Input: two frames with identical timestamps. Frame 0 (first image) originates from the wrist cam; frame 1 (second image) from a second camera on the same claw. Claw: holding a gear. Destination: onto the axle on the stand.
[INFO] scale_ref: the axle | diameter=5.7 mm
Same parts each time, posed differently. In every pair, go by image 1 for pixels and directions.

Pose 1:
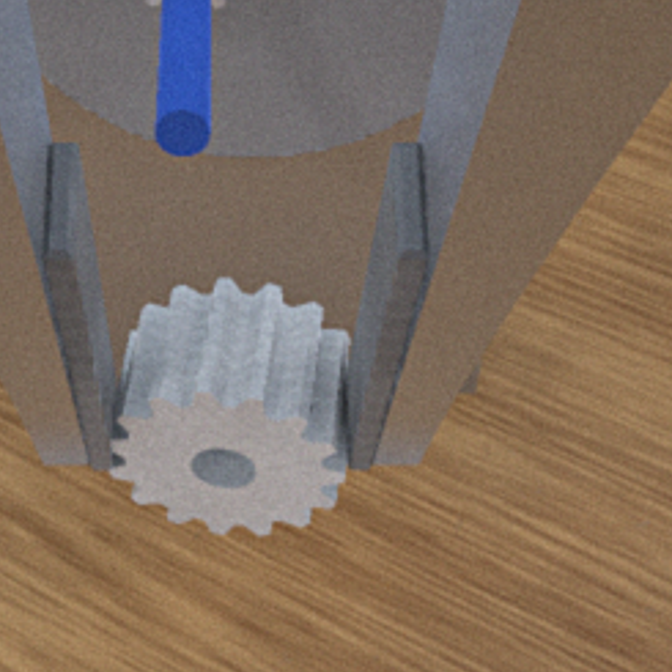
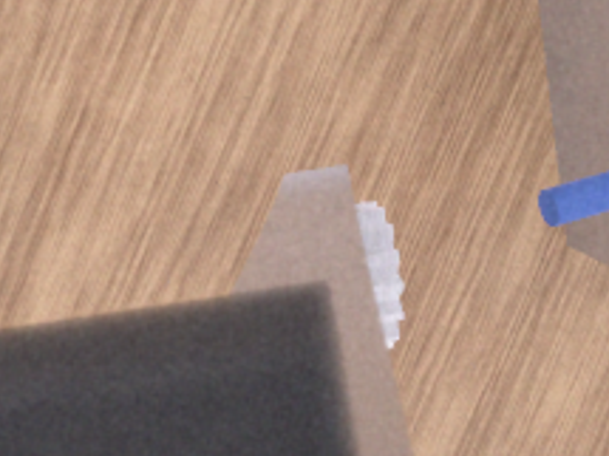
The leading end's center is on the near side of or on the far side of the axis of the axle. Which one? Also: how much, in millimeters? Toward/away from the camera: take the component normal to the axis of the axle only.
Far side, 8.0 mm

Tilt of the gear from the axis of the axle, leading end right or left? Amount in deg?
Right, 8°

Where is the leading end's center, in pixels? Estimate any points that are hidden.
(242, 358)

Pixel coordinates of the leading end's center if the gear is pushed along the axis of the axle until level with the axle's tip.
(239, 197)

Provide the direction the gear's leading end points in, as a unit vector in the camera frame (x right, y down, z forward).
[0.14, -0.80, 0.58]

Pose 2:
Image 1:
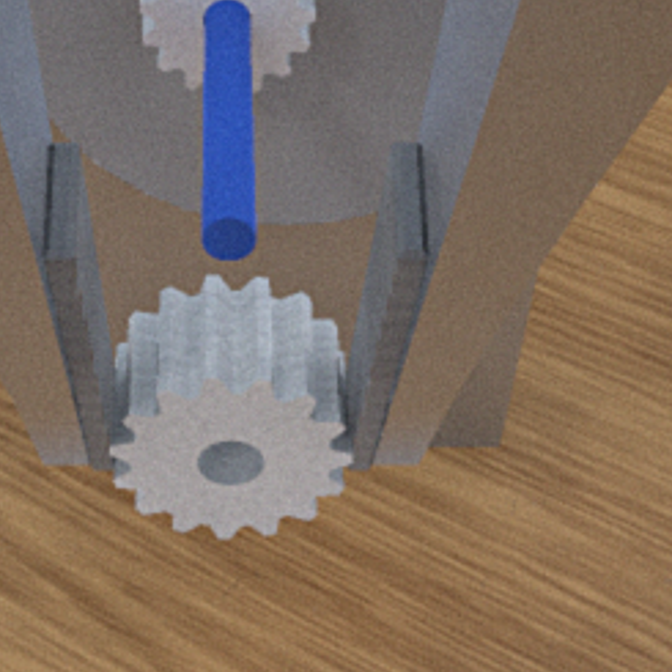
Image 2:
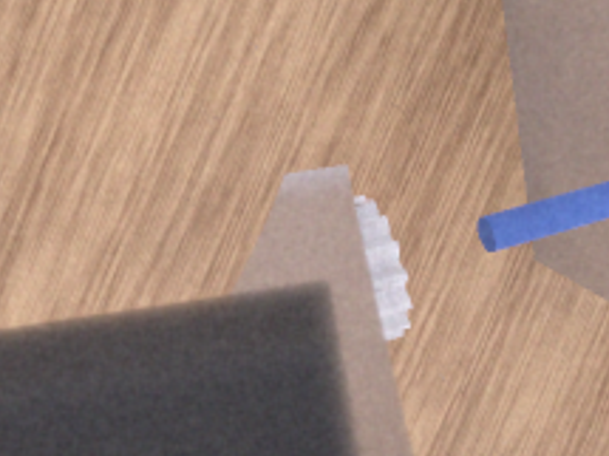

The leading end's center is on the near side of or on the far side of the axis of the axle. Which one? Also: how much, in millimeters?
0.0 mm

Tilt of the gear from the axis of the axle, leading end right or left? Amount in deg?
0°

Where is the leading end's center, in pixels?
(230, 361)

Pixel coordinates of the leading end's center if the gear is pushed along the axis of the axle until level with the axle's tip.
(229, 240)

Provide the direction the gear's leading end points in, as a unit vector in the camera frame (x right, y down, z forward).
[0.00, -0.75, 0.66]
